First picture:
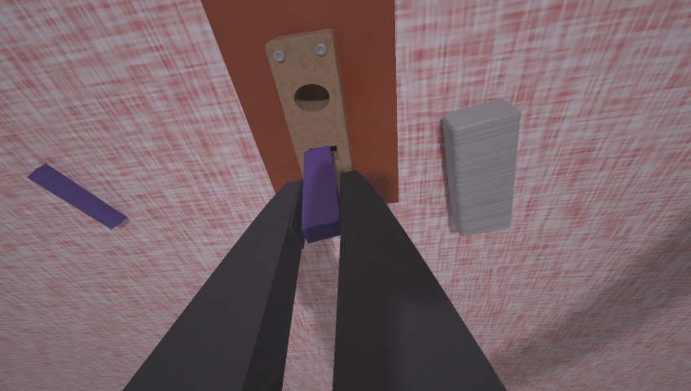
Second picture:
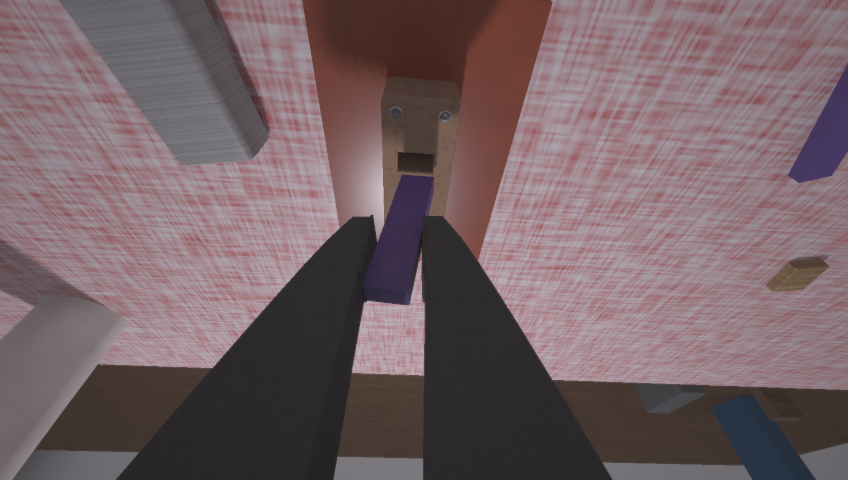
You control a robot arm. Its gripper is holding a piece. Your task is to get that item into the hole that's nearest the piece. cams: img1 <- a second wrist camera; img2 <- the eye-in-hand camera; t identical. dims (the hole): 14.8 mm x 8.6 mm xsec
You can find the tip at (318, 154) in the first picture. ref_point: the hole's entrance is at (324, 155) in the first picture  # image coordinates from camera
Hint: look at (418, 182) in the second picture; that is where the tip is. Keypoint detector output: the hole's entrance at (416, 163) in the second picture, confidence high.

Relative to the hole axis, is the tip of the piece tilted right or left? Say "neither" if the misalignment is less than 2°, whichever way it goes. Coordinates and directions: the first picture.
left

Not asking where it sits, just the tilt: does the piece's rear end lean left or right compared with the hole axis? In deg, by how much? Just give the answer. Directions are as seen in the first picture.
7° right

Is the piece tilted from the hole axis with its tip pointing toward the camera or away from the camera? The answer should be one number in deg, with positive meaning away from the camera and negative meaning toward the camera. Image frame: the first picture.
3

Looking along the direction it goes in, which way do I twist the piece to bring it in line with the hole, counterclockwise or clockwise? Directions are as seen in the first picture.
Twist it 5° clockwise.

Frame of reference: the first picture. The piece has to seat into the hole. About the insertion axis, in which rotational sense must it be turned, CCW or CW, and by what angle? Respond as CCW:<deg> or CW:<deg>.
CW:5

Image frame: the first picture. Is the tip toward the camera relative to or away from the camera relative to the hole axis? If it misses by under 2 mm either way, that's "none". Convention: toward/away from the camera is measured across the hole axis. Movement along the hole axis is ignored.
toward

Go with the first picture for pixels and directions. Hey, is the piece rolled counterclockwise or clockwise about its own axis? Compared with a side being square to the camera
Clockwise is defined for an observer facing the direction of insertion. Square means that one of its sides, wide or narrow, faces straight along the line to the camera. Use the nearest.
counterclockwise
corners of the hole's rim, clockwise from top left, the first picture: (308, 149), (336, 146), (339, 160), (312, 163)
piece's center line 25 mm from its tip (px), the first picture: (320, 181)
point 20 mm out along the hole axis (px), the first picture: (320, 175)
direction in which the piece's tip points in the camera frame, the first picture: [-0.12, -0.58, 0.80]
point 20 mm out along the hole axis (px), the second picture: (414, 192)
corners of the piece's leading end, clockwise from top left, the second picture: (401, 174), (433, 176), (433, 190), (402, 188)
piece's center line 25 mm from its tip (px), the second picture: (406, 223)
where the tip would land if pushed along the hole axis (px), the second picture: (418, 172)
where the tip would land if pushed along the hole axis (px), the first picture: (320, 147)

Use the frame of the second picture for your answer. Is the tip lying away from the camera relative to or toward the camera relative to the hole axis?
away

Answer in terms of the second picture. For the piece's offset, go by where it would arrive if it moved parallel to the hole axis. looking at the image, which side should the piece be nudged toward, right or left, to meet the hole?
left

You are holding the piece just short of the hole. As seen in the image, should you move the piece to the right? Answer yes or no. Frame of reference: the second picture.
No
